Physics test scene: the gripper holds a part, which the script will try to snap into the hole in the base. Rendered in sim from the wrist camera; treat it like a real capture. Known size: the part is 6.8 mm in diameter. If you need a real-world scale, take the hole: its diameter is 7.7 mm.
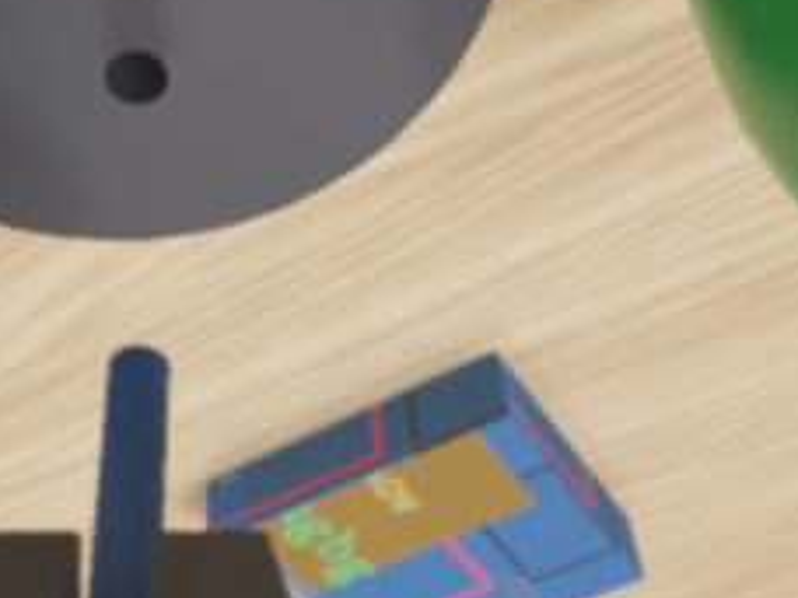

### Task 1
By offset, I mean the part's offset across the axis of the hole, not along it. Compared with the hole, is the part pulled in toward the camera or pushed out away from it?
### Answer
Pushed out
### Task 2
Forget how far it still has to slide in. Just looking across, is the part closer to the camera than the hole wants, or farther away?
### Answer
farther away
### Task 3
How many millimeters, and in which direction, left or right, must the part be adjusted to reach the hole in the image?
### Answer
2.5 mm, left
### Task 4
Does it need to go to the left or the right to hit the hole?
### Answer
left
